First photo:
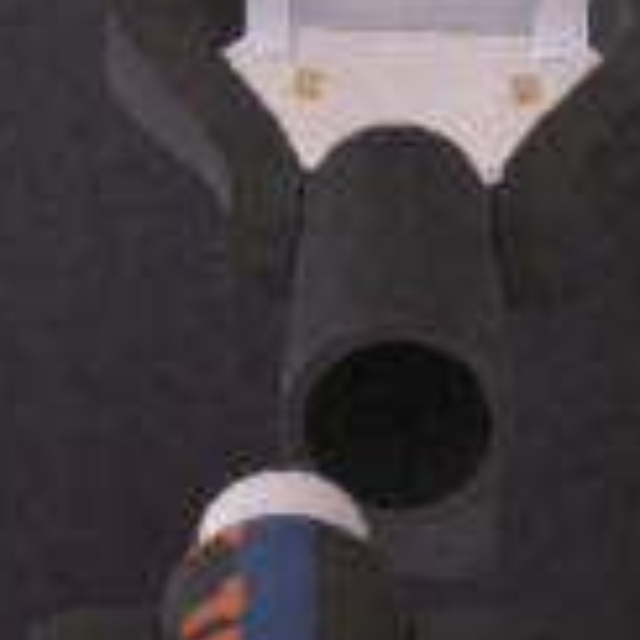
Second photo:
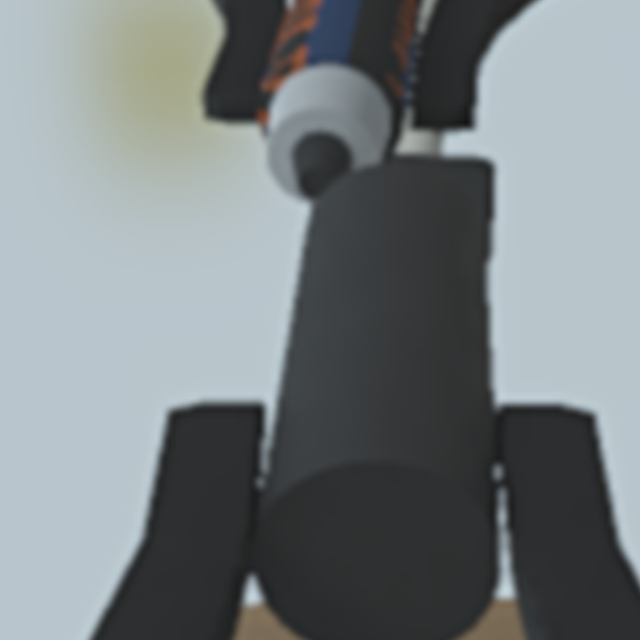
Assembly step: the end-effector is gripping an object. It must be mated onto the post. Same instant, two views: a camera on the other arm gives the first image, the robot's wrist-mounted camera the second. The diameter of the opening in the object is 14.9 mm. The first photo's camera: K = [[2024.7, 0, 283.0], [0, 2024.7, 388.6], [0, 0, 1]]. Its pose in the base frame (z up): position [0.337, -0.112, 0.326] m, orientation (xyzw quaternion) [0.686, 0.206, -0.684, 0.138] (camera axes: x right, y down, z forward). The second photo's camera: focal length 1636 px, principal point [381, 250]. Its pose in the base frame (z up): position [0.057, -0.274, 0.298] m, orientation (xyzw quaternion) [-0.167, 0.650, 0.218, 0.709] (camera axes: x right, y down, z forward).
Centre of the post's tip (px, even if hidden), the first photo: [283, 500]
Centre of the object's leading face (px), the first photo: [397, 426]
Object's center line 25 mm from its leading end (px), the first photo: [396, 307]
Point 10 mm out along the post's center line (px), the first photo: [283, 435]
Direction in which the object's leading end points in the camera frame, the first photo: [-0.05, 0.41, -0.91]
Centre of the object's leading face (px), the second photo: [395, 244]
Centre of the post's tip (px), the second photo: [315, 184]
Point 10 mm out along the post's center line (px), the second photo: [304, 234]
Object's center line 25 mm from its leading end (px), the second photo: [387, 376]
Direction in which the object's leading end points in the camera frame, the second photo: [0.03, -0.47, 0.88]
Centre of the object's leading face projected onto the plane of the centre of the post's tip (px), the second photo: [400, 208]
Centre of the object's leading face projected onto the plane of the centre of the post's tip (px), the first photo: [402, 473]
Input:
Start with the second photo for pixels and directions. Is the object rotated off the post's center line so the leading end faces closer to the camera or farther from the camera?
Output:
Farther
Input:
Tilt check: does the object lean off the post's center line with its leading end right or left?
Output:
Left
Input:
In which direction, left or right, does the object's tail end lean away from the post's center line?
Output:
Right
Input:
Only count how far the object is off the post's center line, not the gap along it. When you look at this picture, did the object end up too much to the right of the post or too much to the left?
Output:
right
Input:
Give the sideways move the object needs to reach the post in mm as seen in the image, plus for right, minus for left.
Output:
-9.2 mm
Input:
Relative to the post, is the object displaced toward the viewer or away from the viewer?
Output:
Away from the viewer
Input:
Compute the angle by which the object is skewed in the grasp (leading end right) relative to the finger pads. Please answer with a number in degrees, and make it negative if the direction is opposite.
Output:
+2
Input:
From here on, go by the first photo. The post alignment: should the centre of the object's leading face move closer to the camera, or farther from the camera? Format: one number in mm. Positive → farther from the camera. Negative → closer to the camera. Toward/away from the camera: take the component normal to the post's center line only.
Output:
+2.0
